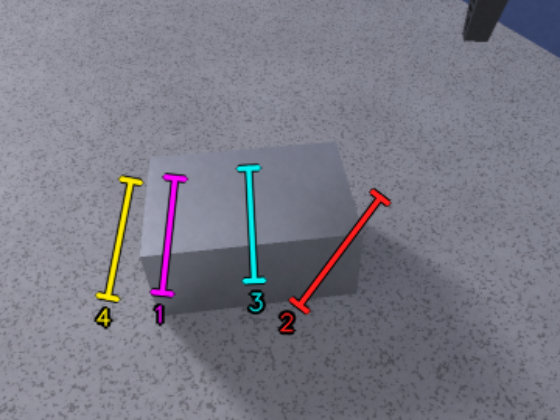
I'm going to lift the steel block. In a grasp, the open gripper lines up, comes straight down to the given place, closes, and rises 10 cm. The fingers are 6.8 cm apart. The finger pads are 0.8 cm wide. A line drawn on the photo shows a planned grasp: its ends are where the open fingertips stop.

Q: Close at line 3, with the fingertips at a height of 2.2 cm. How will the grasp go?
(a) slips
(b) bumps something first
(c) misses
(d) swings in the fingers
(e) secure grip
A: e
